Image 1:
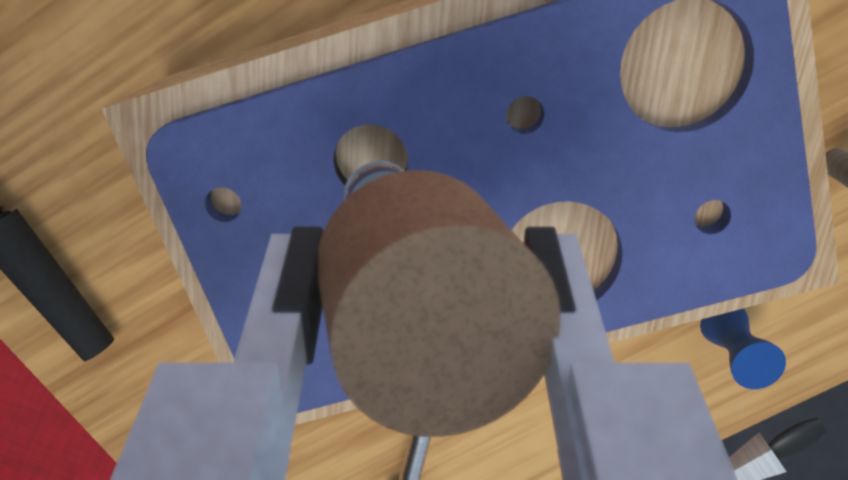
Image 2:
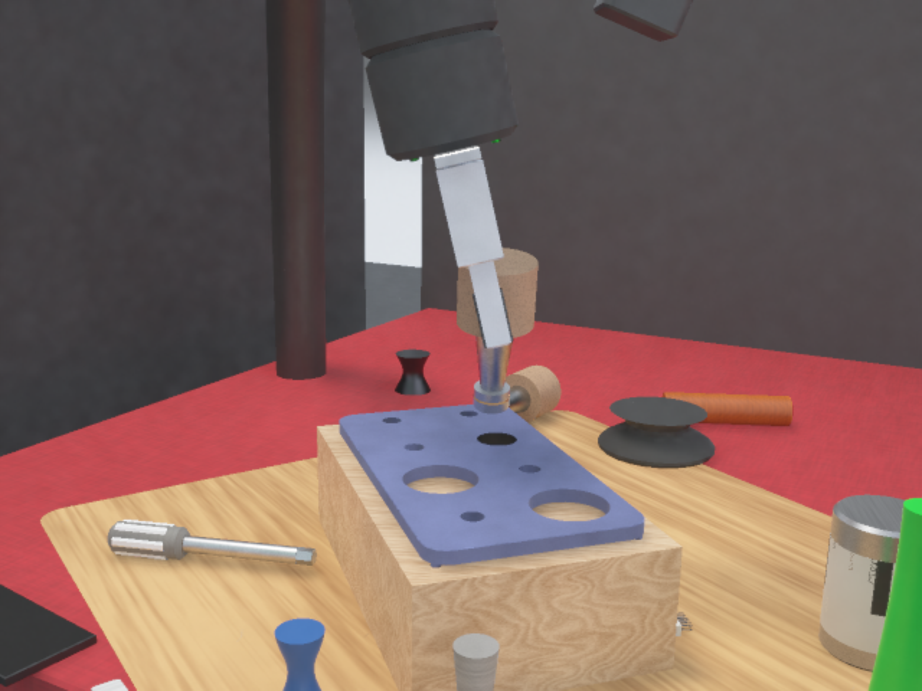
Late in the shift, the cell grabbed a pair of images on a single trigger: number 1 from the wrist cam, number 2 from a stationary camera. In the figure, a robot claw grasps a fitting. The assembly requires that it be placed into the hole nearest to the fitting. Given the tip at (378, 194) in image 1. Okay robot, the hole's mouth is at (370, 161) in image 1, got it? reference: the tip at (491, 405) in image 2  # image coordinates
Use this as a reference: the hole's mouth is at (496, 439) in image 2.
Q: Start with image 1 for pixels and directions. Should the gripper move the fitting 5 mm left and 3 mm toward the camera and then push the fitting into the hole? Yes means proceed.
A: No. Tilt the fitting's tail end 11.1° left and 3.2° away from the camera, pivoting on its tip. Then make that move, and push it straight in.
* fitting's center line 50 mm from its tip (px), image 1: (410, 257)
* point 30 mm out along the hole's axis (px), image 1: (363, 189)
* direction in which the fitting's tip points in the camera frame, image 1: [-0.20, -0.35, 0.92]
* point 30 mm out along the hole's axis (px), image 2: (498, 390)
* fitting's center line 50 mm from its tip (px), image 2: (495, 326)
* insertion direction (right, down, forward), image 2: [-0.02, 0.97, 0.24]
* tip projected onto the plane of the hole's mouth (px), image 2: (490, 441)
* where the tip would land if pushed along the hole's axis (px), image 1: (382, 173)
